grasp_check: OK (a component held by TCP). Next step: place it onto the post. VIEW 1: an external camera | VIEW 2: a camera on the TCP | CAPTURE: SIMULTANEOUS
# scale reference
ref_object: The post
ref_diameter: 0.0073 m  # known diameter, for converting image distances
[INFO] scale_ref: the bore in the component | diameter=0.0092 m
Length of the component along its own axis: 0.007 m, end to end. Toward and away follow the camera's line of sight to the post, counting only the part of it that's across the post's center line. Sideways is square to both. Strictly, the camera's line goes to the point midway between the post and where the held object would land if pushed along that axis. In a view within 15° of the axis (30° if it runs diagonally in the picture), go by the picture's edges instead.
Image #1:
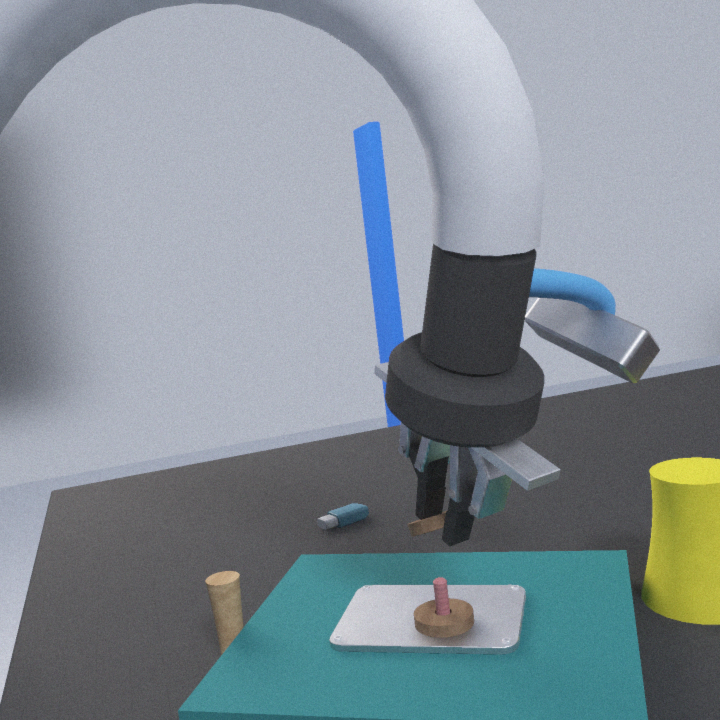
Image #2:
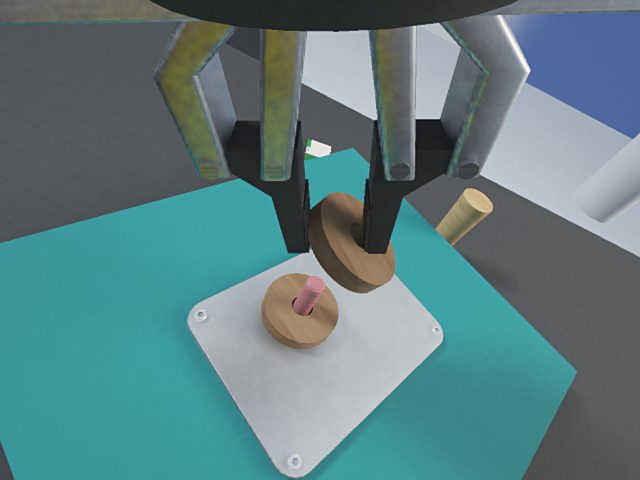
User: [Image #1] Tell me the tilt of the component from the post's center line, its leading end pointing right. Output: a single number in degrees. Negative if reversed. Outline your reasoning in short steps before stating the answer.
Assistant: Leading end at [440, 527]
10 mm back along its center line: [434, 509]
If it were straight, that would be at [438, 509]
The difference has a component of 4.0 px left
At about 1.9 px/mm, that's 4.0 / 1.9 = 2.1 mm
Its back end leans asin(2.1 / 10) = 12° that way, so its leading end points right
Final answer: 12
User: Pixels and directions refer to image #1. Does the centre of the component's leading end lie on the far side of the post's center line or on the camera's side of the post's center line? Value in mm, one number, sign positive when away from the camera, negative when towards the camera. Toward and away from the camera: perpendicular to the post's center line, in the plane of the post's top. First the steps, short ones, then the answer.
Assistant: Image #1: leading end at [440, 527], post at [439, 579]
Image #2: leading end at [345, 246], post at [316, 282]
Let g be the gap along the axis, d the offset away from image #1's camera, and s the offset to the right in image #1
s ≈ 3.2 mm
In image #1 it looks 26.5 mm out along the axis: 0.91 g + 0.41 d = 26.5
In image #2 it looks 1.5 mm across the axis (right is positive): 0.98 d - 0.21 s = 1.5
Solving: g = 28.1 mm, d = 2.2 mm
Final answer: 2.2
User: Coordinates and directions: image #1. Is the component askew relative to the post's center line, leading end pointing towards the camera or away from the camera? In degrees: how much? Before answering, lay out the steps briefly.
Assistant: If it were straight, the component would be seen about 69° from end-on
It's seen about 87° from end-on
Its back end leans 87 - 69 = 18° away from the camera, so its leading end points towards the camera
Final answer: Towards, 18°
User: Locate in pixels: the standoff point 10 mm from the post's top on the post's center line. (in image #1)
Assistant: [437, 561]
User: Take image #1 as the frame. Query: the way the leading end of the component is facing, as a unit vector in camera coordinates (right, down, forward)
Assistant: [0.30, 0.94, -0.17]
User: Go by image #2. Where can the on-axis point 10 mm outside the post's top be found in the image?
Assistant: [325, 268]
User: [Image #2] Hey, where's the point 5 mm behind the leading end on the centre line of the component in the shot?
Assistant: [356, 239]
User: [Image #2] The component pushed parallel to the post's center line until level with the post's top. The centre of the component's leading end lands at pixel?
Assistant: [316, 291]
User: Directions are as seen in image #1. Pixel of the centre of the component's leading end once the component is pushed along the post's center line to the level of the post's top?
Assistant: [445, 577]
